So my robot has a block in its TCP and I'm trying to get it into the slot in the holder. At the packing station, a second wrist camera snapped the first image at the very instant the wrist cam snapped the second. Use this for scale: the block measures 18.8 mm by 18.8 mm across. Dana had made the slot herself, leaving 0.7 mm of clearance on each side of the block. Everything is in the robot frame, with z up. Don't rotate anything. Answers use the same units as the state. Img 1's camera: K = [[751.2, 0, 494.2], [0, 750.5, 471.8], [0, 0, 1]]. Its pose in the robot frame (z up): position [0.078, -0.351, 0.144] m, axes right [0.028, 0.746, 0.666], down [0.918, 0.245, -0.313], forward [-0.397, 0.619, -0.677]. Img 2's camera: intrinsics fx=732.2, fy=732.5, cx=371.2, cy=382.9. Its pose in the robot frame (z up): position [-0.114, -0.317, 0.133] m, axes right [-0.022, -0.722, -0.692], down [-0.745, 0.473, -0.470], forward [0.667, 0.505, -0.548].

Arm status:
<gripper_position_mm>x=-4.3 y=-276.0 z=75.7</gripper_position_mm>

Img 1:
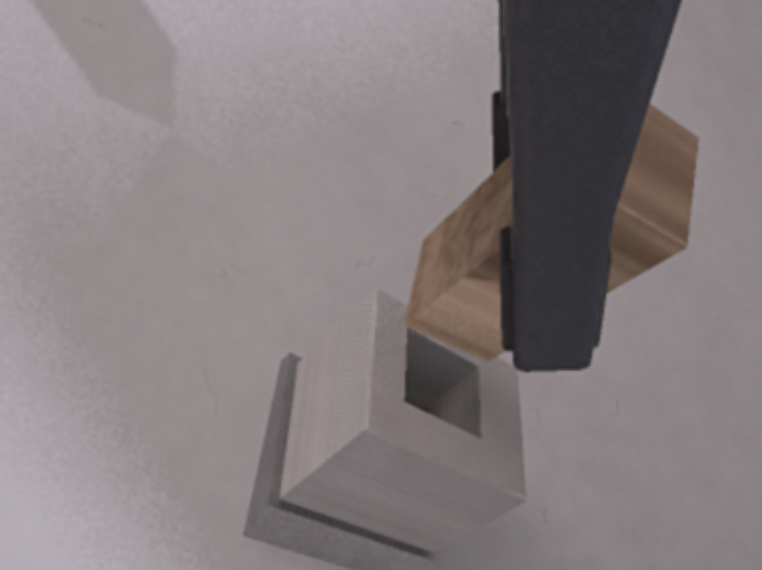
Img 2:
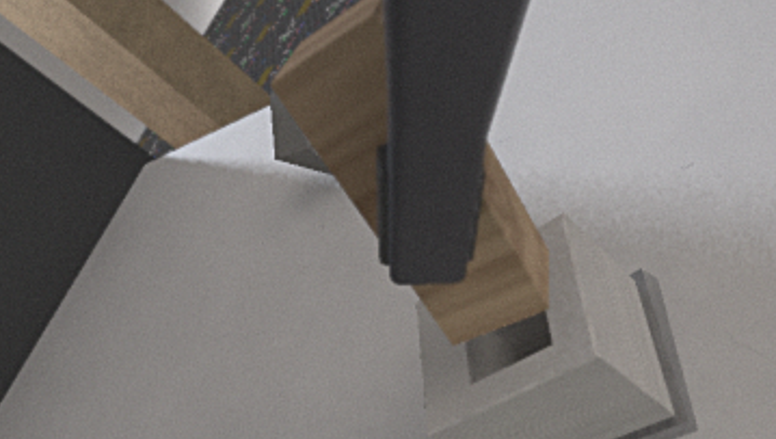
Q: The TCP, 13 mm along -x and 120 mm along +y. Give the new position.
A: x=-17.3 y=-156.0 z=75.7
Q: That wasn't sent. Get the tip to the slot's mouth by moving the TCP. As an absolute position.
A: x=4.7 y=-267.7 z=61.8
